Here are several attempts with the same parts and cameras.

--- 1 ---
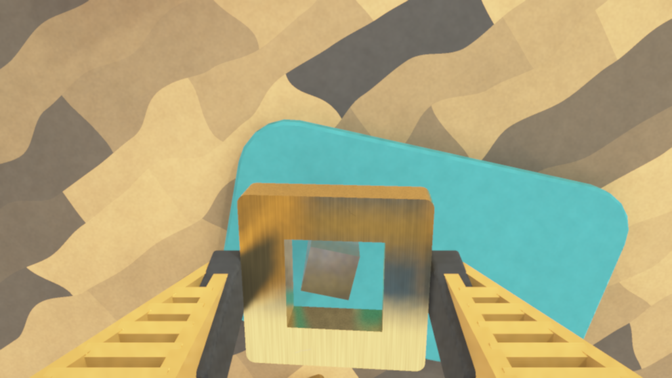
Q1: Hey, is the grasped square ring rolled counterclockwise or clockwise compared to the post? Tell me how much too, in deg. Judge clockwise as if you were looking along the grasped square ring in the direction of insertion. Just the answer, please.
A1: Counterclockwise, 13 deg
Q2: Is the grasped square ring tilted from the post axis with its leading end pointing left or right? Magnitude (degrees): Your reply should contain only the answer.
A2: Right, 4 deg
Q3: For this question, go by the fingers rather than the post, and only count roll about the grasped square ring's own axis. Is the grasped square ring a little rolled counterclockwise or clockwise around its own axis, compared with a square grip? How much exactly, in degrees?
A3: 0 deg
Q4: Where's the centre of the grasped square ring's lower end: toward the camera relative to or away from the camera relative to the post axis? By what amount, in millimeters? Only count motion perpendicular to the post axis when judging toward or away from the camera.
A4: Toward, 3.3 mm
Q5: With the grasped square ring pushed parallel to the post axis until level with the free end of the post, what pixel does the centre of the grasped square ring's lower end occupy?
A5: [337, 258]

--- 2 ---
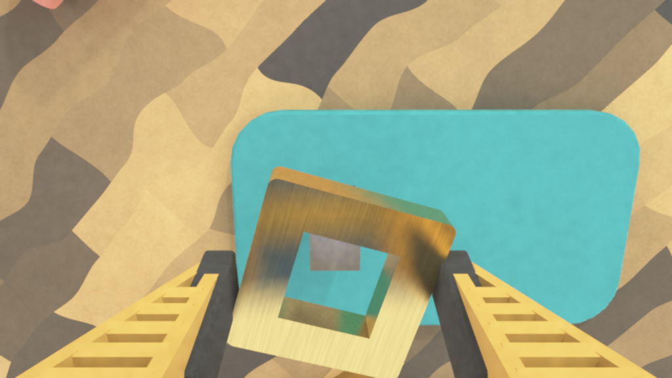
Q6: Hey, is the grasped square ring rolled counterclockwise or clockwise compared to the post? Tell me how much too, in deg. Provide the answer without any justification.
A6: Clockwise, 17 deg
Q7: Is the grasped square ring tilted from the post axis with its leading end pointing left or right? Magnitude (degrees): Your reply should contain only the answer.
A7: Left, 3 deg
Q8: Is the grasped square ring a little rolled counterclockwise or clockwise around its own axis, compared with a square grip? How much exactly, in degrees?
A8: Clockwise, 17 deg
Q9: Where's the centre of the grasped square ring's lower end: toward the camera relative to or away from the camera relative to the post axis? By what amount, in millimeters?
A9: Away, 2.2 mm
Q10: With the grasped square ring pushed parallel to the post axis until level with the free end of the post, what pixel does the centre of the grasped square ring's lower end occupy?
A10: [336, 258]

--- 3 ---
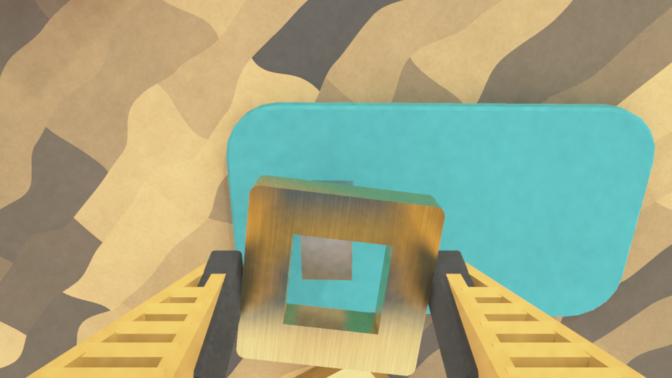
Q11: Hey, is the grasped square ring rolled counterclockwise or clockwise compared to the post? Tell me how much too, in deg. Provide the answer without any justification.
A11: Clockwise, 7 deg
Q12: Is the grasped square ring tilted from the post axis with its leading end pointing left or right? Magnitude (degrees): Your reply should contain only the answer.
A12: Left, 2 deg
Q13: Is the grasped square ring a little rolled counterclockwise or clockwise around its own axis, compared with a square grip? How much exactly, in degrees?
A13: Clockwise, 7 deg
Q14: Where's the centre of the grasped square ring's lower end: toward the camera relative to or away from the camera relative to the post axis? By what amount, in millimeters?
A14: Away, 0.1 mm
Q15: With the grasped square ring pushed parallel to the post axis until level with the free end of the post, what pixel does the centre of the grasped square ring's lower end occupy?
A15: [337, 260]

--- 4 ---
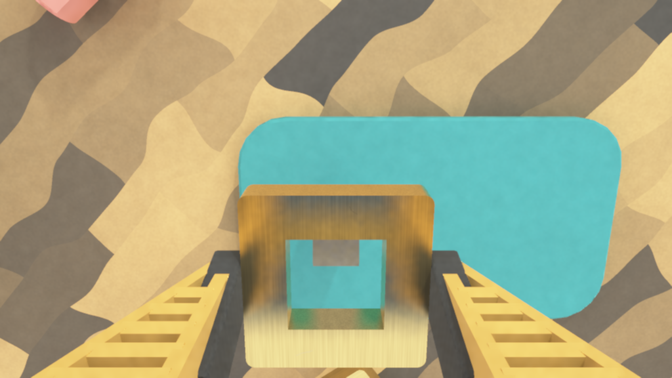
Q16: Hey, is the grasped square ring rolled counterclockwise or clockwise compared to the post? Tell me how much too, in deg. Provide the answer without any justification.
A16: 0 deg
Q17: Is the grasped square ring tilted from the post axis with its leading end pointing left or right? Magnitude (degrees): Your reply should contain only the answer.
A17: 0 deg
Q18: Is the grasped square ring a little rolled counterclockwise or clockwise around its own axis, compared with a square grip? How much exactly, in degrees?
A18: 0 deg
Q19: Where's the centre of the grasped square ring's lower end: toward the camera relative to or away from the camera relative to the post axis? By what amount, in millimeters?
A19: 0.0 mm
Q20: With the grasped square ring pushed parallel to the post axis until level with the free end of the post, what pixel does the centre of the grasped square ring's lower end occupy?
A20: [336, 244]

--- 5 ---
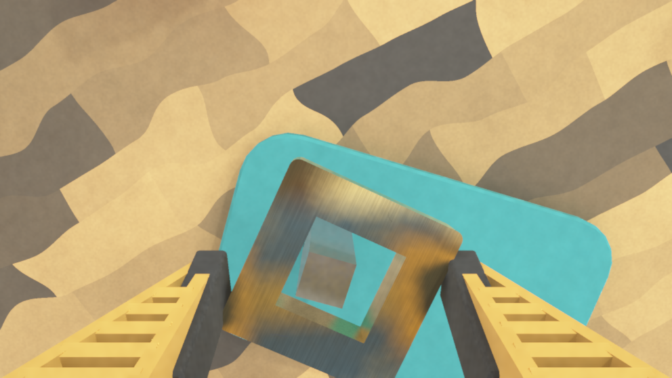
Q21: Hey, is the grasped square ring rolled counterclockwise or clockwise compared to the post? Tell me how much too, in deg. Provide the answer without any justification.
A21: Clockwise, 8 deg
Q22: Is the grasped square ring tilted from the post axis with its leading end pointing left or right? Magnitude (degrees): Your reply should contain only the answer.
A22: Left, 2 deg
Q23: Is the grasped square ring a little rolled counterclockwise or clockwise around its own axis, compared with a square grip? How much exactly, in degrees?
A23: Clockwise, 25 deg
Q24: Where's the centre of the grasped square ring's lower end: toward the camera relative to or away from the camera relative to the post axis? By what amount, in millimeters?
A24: Toward, 4.3 mm
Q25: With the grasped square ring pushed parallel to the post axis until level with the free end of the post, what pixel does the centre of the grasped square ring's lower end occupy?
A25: [338, 259]

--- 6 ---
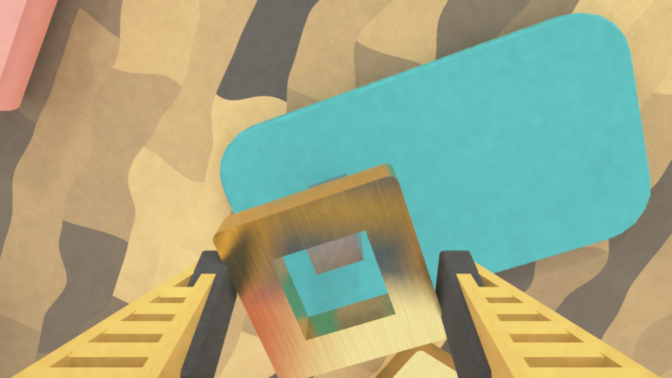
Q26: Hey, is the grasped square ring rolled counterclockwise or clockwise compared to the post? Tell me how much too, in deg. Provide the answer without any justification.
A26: 0 deg
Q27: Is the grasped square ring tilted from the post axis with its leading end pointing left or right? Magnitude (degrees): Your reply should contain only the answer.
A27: 0 deg
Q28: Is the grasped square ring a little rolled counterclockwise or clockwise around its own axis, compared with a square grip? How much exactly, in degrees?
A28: Counterclockwise, 20 deg
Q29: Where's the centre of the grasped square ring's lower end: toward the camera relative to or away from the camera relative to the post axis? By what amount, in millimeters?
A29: Away, 2.0 mm
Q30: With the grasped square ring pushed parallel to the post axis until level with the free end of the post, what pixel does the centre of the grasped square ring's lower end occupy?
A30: [335, 256]

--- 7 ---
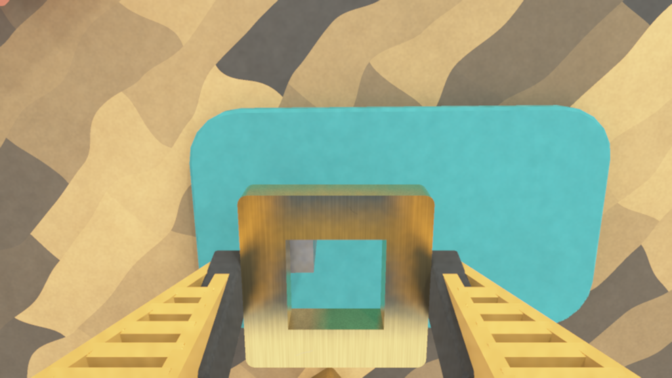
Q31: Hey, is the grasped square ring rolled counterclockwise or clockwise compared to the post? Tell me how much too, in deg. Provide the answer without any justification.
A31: 0 deg
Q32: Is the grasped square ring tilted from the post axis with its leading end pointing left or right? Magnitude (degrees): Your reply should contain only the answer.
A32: 0 deg
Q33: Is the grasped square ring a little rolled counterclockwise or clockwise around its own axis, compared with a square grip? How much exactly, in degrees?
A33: 0 deg
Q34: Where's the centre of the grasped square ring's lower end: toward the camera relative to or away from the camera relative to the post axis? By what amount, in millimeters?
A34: Away, 2.2 mm
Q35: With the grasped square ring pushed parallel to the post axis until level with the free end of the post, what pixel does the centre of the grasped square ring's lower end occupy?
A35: [336, 265]

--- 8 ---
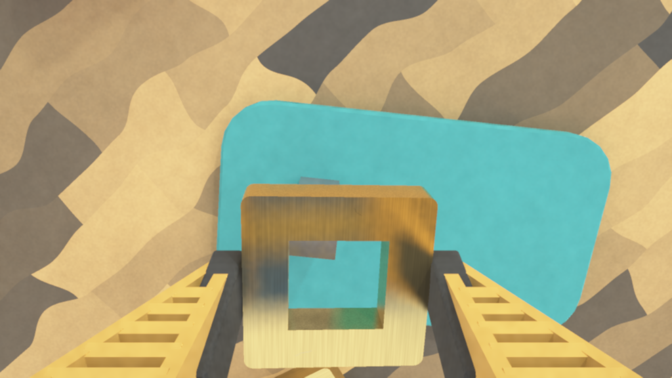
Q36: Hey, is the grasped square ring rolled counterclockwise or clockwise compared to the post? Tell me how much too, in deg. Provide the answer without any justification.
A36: Counterclockwise, 4 deg
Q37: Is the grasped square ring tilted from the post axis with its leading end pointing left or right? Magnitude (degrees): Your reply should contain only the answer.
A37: Left, 4 deg
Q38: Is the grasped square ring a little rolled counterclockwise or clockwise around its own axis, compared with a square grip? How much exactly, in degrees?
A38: Clockwise, 2 deg
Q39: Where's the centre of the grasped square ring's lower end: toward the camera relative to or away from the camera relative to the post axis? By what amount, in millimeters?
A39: Away, 2.7 mm
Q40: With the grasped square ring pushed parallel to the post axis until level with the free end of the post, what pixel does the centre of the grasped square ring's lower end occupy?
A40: [334, 249]
